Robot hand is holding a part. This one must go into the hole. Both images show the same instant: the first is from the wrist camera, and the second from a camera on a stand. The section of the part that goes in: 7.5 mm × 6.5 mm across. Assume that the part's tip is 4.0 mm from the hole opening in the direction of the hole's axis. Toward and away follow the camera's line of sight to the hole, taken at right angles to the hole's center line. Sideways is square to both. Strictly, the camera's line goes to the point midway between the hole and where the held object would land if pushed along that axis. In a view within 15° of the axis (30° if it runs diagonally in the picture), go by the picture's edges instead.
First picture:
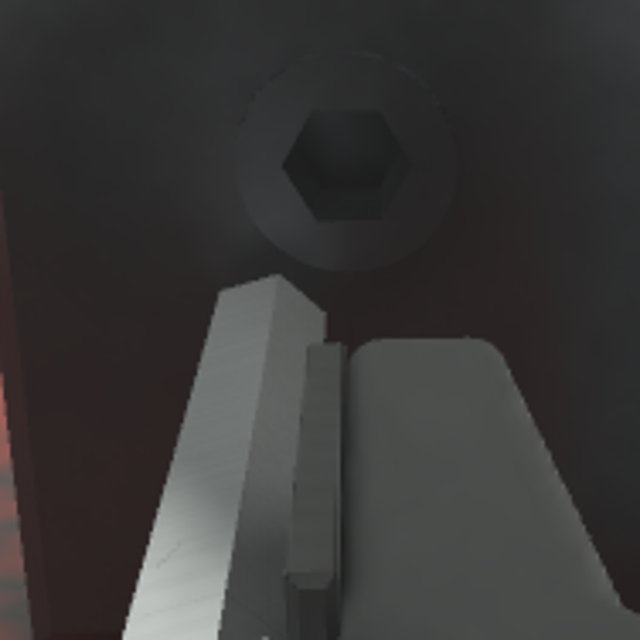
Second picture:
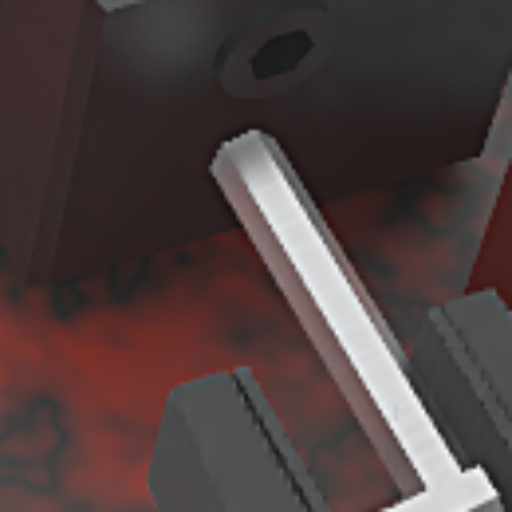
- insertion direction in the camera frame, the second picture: [-0.37, -0.75, 0.55]
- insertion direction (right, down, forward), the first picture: [-0.10, -0.37, 0.92]
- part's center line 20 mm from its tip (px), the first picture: [246, 453]
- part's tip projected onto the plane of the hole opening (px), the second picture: [223, 122]
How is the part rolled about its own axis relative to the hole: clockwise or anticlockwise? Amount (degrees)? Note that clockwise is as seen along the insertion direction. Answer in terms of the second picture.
anticlockwise, 16 degrees
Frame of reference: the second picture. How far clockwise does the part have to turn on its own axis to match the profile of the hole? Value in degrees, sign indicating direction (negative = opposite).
16
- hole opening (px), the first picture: [347, 166]
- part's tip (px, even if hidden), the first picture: [267, 328]
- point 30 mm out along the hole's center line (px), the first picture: [341, 312]
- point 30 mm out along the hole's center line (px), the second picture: [414, 271]
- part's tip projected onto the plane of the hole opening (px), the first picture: [271, 309]
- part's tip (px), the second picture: [240, 150]
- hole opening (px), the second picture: [280, 54]
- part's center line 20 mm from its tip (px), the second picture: [326, 294]
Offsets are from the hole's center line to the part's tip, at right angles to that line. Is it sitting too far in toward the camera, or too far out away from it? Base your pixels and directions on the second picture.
Too far out away from it
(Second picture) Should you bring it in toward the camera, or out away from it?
In toward the camera
